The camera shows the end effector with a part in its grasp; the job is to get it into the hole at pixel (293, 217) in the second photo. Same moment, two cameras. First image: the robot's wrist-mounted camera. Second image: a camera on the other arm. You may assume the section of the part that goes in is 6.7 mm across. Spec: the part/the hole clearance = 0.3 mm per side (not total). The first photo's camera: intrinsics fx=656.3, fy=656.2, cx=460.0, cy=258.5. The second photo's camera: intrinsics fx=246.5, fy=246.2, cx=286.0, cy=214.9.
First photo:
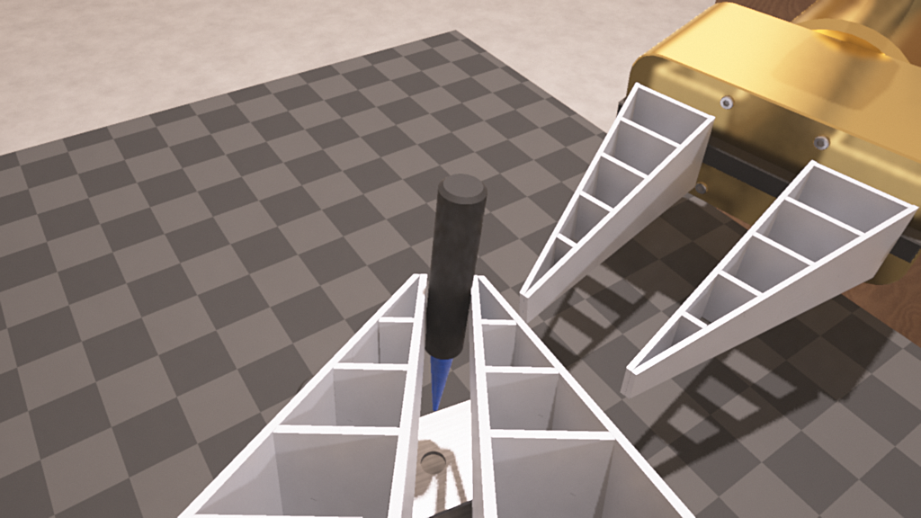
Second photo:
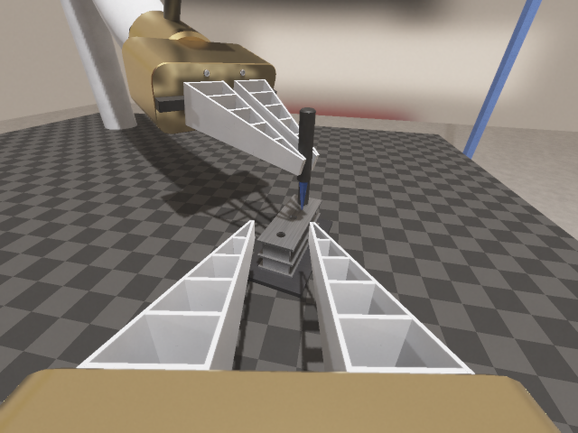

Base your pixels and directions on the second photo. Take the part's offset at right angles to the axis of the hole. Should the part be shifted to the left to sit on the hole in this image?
Yes

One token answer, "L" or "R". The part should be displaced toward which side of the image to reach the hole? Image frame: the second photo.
L

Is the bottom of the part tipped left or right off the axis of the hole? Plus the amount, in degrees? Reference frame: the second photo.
right, 1°

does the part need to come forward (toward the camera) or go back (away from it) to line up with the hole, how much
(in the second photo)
back, 6.3 mm

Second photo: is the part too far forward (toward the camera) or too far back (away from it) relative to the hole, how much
too far forward, 6.3 mm

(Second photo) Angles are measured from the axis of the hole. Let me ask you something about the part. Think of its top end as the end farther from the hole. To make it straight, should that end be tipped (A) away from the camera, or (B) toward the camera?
A

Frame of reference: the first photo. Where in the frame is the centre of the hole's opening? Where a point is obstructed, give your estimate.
(433,462)

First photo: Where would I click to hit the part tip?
(435,409)

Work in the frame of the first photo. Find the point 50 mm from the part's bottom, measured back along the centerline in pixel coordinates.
(451,279)

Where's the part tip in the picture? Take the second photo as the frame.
(301,209)

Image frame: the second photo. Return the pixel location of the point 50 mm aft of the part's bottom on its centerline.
(305,149)

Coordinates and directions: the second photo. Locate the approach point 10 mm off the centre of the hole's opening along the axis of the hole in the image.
(293,207)

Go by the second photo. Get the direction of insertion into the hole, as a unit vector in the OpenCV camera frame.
[-0.03, 0.84, 0.54]

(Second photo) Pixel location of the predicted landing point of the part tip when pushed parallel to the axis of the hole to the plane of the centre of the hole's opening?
(301,222)

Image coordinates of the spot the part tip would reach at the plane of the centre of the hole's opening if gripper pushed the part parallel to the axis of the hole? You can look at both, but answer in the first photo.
(434,433)

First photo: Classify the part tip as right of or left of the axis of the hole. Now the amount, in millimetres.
right, 0.4 mm
